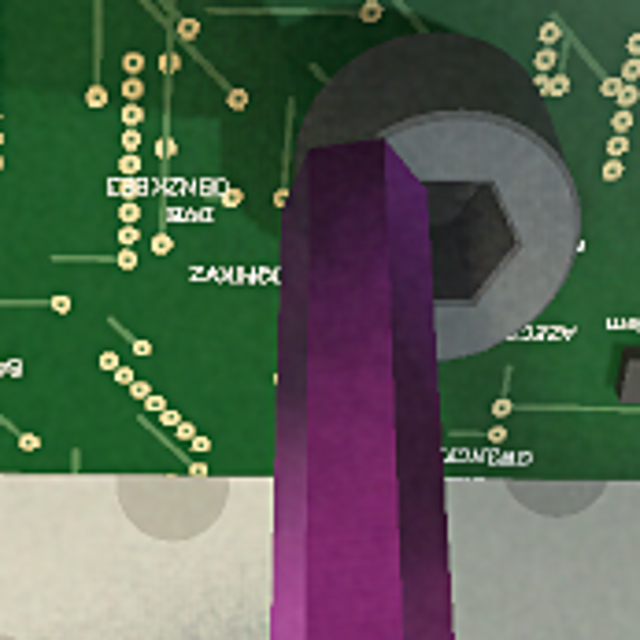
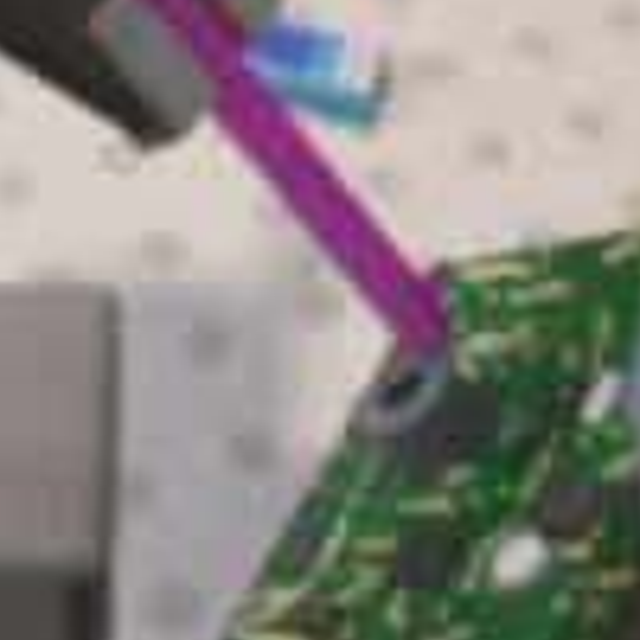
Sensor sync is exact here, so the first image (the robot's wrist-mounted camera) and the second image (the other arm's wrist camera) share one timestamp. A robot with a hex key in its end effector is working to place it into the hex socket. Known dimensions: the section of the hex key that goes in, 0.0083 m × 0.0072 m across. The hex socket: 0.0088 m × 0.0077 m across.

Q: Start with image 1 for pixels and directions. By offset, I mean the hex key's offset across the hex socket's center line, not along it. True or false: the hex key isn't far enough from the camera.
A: True

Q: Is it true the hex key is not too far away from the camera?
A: Yes

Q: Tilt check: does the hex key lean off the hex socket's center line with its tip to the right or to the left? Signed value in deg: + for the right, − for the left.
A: 5

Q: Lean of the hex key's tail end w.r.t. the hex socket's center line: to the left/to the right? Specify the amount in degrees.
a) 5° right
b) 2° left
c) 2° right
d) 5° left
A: d

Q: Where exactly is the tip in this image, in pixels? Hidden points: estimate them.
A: (353, 195)

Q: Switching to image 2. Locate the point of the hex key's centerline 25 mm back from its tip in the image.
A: (322, 203)

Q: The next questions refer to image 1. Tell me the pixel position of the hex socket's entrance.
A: (443, 244)

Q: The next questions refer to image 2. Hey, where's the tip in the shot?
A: (432, 338)

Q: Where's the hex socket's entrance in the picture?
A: (402, 386)

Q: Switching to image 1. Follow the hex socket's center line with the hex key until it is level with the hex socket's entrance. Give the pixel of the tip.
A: (349, 174)

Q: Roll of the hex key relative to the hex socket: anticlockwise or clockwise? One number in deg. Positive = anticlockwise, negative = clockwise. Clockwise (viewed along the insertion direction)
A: 12

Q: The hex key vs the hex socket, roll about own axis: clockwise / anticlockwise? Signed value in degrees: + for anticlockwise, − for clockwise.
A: 12

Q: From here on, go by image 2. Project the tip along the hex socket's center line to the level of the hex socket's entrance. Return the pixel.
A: (443, 351)

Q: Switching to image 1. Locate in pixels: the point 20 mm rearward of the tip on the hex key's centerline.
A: (357, 406)

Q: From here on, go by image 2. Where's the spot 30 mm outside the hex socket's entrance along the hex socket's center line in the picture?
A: (269, 235)

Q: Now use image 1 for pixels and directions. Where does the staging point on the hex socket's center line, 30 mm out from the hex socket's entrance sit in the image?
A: (518, 544)

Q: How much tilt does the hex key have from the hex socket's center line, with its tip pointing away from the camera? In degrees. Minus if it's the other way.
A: -2

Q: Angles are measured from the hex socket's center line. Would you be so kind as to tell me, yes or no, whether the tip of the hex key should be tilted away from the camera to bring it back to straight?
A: Yes

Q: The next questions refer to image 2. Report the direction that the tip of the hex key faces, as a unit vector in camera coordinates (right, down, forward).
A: [0.63, 0.70, 0.33]

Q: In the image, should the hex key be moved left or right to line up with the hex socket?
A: Left

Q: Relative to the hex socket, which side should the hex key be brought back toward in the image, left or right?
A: Left
